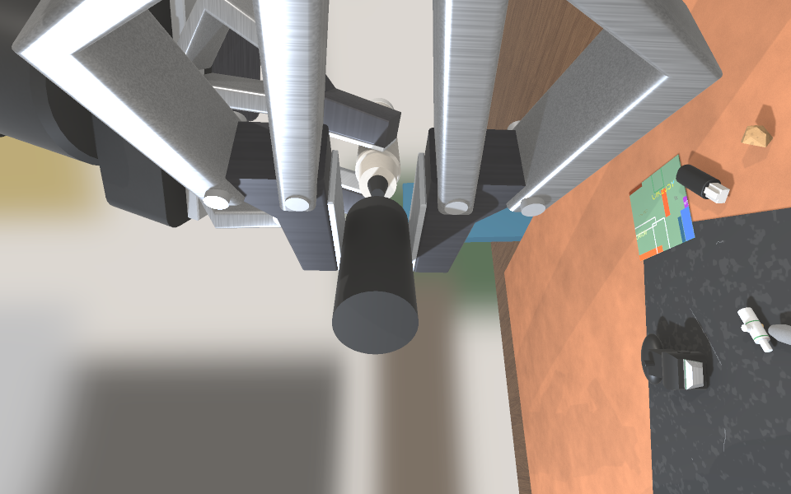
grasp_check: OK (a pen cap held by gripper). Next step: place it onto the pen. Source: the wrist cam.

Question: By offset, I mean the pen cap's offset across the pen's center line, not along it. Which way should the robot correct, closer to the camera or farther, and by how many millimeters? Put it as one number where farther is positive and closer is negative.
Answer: -2 mm
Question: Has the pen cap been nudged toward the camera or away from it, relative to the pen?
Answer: Away from it
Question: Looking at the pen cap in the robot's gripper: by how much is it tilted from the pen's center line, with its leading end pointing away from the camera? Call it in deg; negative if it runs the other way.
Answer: -4
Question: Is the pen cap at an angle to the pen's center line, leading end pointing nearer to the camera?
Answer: yes
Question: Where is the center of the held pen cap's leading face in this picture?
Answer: x=376, y=223
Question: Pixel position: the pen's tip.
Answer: x=377, y=194
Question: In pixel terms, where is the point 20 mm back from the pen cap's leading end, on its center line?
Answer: x=376, y=265
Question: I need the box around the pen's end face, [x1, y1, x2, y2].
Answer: [371, 188, 384, 200]
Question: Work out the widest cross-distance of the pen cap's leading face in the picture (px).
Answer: 62
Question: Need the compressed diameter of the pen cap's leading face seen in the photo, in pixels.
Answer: 53
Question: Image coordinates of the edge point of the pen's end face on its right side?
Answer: x=384, y=195
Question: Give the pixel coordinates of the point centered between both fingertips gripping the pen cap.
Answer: x=376, y=248
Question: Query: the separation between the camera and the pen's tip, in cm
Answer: 13.4 cm
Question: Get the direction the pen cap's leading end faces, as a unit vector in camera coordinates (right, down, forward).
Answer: [-0.03, -0.56, 0.83]
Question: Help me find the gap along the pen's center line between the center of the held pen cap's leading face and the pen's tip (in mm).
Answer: 15
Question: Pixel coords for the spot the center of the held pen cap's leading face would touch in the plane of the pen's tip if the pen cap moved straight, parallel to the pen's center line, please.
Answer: x=377, y=201
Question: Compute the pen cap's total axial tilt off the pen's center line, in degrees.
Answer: 4
